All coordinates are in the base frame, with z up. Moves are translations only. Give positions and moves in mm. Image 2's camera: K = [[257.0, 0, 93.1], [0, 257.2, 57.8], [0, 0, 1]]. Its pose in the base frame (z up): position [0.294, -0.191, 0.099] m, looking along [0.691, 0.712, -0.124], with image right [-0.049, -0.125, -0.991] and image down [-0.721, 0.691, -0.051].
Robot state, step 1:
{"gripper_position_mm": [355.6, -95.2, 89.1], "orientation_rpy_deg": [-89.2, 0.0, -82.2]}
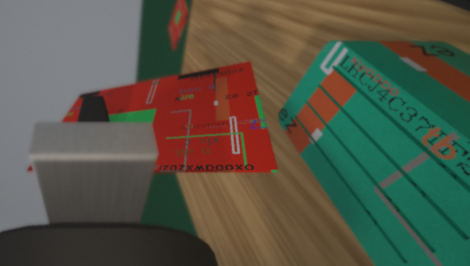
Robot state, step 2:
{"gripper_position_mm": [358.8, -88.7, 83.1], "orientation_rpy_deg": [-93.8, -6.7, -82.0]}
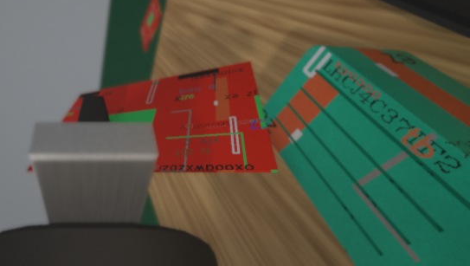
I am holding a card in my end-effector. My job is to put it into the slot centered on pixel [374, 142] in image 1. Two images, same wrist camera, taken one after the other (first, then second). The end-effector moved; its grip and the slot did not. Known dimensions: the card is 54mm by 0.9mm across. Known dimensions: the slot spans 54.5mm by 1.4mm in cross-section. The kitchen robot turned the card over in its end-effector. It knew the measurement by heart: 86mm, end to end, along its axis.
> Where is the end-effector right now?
[358.8, -88.7, 83.1]
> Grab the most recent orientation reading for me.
[-93.8, -6.7, -82.0]
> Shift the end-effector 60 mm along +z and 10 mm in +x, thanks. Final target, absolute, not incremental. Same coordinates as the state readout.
[368.8, -88.7, 143.1]
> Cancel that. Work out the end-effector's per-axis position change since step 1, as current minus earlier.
[3.2, 6.5, -6.0]
